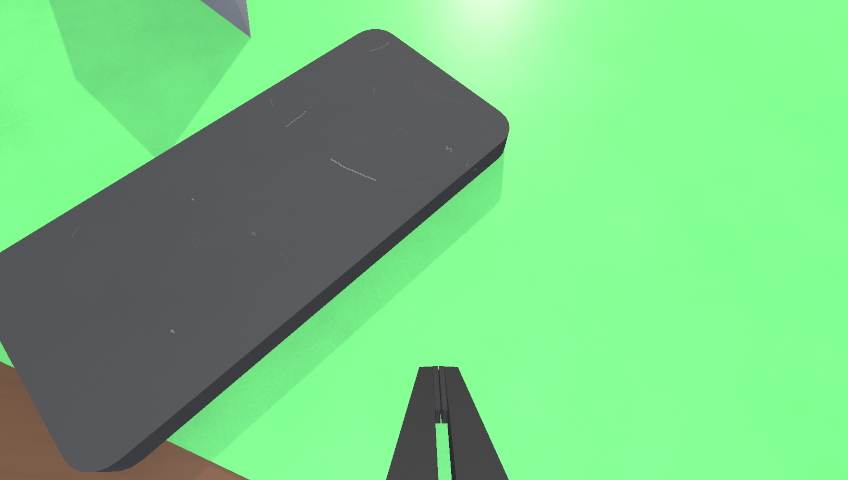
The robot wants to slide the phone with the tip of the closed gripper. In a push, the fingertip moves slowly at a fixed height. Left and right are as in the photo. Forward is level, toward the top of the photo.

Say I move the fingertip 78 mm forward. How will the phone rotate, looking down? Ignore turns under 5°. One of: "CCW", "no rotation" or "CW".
CCW

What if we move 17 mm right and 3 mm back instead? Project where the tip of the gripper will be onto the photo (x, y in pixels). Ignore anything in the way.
(503, 382)
